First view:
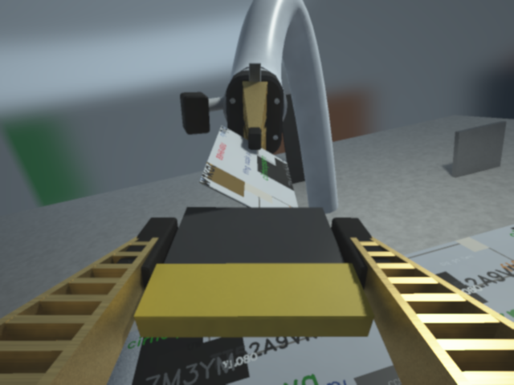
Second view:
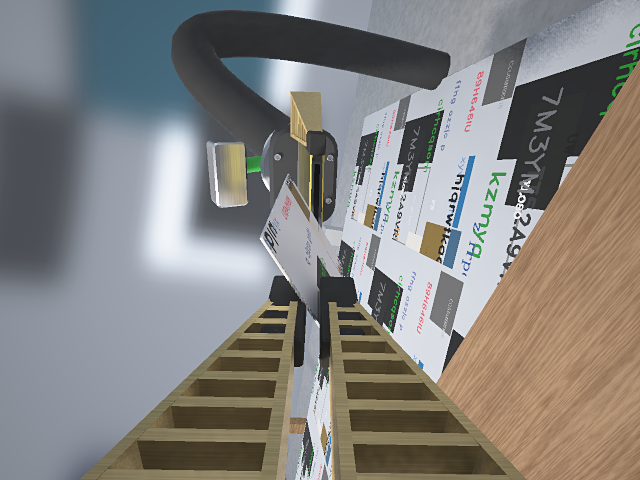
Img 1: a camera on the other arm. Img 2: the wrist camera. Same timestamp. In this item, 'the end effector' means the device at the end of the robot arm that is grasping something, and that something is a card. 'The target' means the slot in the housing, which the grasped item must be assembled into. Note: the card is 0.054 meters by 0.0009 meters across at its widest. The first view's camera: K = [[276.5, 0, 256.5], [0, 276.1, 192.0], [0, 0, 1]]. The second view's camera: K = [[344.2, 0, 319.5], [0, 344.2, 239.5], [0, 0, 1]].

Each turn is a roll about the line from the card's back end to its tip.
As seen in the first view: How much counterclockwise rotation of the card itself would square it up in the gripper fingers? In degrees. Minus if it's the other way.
31

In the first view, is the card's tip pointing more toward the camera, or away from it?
Toward

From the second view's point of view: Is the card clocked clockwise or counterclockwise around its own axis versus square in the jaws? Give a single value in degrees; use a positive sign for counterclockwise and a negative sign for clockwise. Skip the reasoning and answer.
31

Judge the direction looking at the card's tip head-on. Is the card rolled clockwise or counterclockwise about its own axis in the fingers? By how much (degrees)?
Clockwise, 31°

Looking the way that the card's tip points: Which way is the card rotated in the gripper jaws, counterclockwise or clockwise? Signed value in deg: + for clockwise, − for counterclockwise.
-31
